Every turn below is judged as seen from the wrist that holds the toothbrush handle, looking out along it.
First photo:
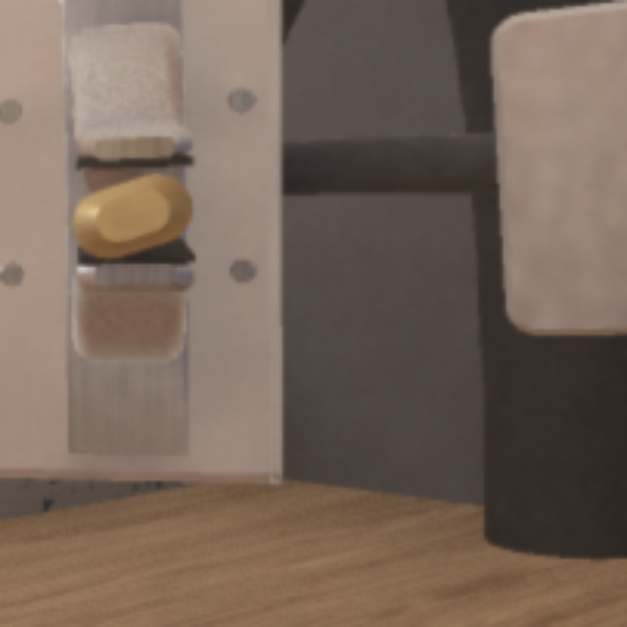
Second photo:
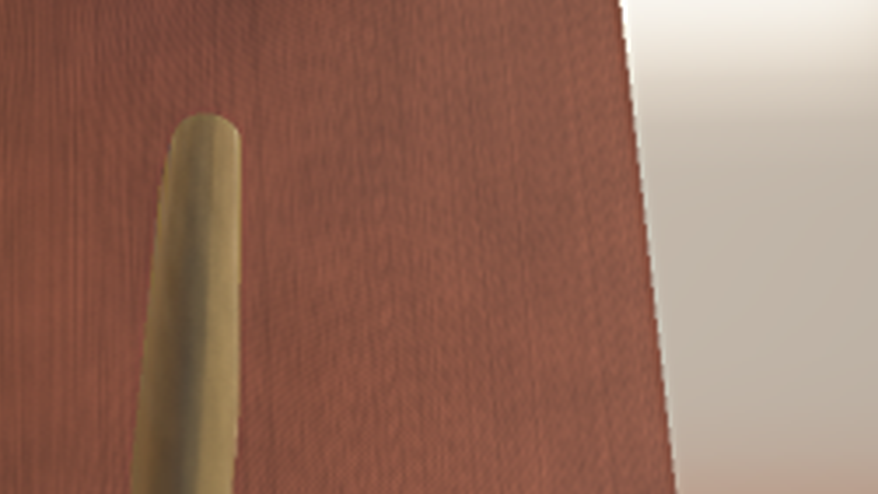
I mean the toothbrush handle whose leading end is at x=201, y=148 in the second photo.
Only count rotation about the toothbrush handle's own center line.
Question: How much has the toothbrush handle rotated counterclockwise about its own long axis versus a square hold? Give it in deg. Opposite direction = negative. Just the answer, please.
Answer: -17

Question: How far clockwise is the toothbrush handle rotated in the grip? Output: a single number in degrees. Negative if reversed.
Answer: 17
